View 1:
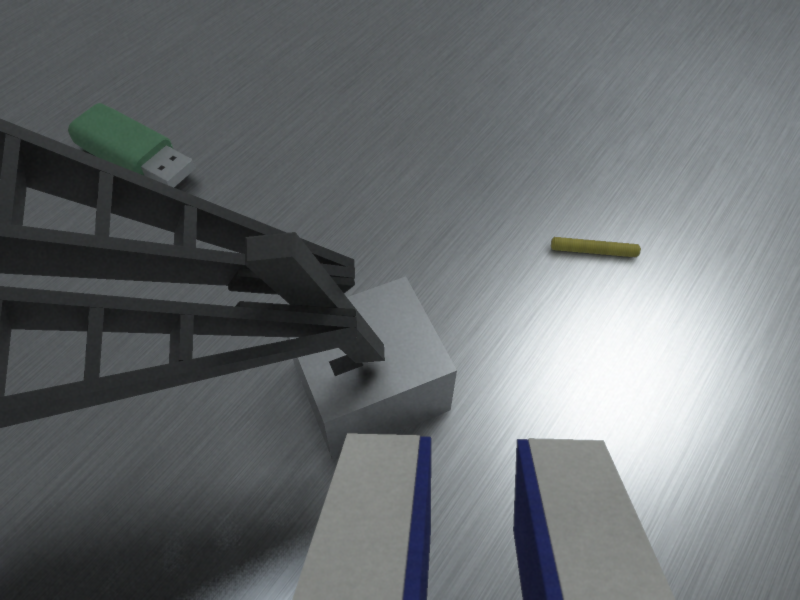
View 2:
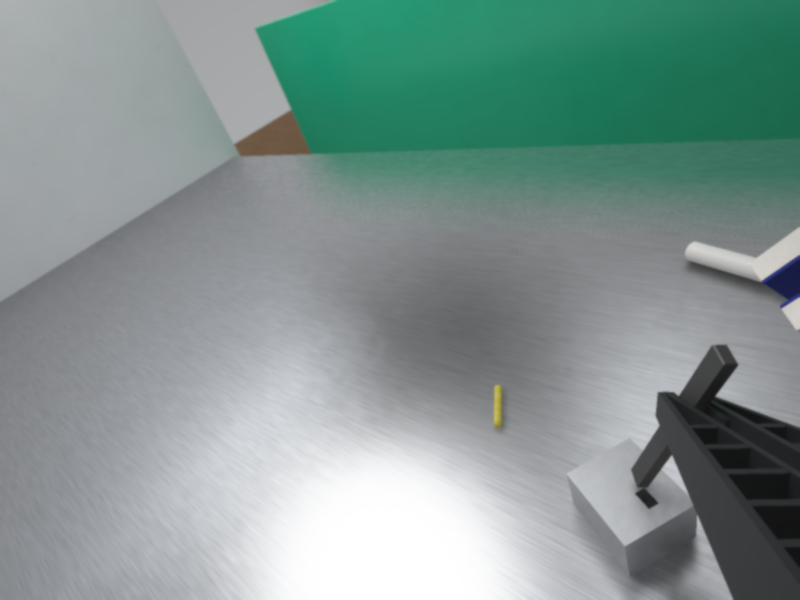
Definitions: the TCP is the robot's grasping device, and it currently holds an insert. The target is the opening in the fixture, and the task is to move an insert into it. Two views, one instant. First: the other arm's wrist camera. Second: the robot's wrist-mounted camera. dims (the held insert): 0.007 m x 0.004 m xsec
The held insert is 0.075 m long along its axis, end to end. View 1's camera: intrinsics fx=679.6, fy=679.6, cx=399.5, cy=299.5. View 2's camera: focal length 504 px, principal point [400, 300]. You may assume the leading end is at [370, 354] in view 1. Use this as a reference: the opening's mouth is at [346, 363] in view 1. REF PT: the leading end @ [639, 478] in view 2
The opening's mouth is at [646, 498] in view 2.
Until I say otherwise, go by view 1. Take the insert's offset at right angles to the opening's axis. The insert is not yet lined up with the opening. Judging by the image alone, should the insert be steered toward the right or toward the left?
Toward the left
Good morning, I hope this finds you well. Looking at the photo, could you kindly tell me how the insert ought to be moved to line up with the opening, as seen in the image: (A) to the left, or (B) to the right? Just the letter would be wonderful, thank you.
A
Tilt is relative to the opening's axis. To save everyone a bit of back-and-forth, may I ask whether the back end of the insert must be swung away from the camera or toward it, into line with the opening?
Away
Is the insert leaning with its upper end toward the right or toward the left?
Its upper end is leaning toward the left.
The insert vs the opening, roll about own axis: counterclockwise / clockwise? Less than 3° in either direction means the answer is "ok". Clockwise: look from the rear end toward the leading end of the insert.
clockwise
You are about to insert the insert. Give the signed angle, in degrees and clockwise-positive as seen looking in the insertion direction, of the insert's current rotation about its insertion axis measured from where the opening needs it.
+22°
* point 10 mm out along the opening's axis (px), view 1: [343, 342]
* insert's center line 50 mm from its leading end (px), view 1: [316, 297]
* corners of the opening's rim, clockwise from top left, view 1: [328, 361], [356, 350], [363, 365], [334, 376]
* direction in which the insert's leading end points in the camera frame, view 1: [0.14, 0.27, 0.95]
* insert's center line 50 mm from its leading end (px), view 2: [690, 404]
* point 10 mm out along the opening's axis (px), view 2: [645, 483]
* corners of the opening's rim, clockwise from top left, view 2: [634, 493], [644, 487], [659, 503], [649, 509]
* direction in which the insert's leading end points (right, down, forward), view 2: [0.02, 0.70, 0.71]
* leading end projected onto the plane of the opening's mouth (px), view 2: [639, 484]
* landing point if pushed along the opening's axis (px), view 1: [370, 361]
